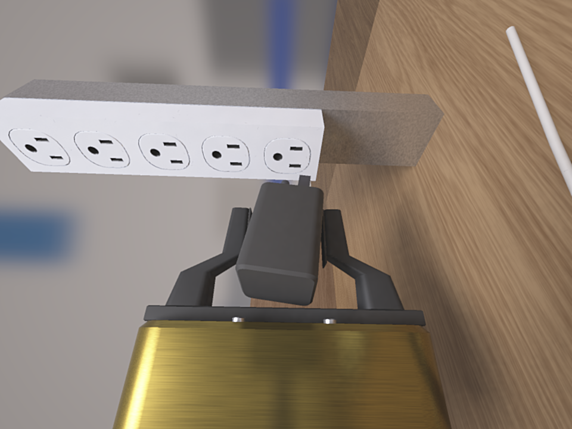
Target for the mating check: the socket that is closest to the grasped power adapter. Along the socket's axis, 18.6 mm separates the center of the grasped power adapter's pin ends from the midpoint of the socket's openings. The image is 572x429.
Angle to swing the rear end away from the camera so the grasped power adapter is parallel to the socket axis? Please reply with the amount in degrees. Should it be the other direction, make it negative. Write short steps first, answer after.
If it were straight, the grasped power adapter would be seen about 42° from end-on
It's seen about 42° from end-on
Its rear end leans 42 - 42 = 0°
So: 0

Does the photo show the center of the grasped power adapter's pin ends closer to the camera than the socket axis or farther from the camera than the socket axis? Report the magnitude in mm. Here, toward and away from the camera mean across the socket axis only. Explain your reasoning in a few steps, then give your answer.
Tip at (295, 183), socket at (287, 157)
Gap along the axis ≈ 18.6 mm
Pushed straight in, it lands at (295, 163)
Its miss has a component of 6.3 px farther from the camera
Scale that way ≈ 1.32 px/mm
Offset = 6.3 / 1.32 = 4.8 mm
So: Farther, 4.8 mm
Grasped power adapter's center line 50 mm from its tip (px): (281, 258)
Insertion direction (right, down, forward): [0.01, -0.76, 0.65]
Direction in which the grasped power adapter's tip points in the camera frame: [0.15, -0.76, 0.64]
